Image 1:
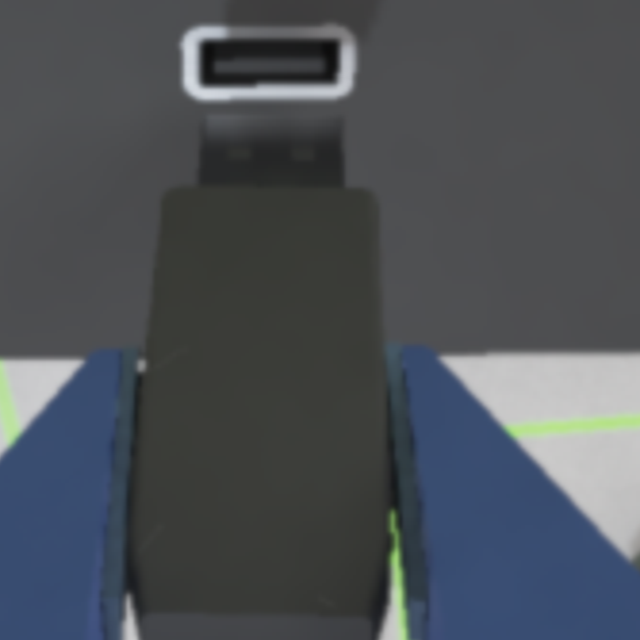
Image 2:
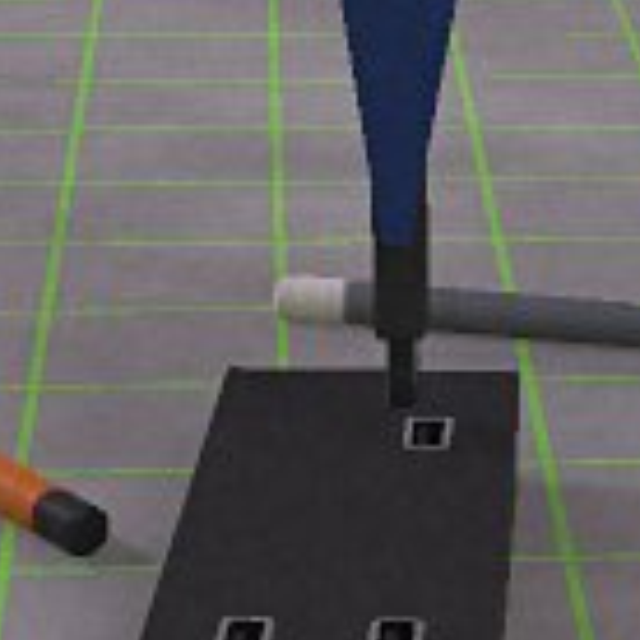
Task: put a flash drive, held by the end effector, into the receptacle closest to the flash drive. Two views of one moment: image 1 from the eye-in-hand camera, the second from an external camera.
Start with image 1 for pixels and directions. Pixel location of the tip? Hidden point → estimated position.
(273, 134)
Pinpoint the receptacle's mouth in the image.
(268, 62)
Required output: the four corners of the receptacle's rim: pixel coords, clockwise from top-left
(196, 39), (340, 37), (339, 85), (198, 87)
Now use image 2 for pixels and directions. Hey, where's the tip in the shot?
(404, 398)
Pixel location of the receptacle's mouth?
(427, 432)
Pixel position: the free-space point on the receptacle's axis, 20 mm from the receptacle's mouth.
(427, 313)
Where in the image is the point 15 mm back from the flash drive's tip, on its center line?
(402, 308)
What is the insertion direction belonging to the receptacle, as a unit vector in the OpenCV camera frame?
[-0.03, 0.96, 0.29]
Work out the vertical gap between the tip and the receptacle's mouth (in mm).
5.7 mm
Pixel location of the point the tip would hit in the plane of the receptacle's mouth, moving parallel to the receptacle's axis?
(404, 432)
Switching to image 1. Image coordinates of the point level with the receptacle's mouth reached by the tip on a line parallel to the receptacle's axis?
(272, 98)
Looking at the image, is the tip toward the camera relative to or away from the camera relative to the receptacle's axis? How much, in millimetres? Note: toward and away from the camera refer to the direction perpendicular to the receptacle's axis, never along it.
Away, 3.7 mm
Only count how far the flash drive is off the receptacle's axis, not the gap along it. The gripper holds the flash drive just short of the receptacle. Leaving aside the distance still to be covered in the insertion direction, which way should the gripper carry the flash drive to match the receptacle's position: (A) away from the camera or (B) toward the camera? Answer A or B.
B
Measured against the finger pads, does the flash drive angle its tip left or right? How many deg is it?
Right, 2 deg
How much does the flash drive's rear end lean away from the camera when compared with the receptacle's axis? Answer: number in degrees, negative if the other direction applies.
1
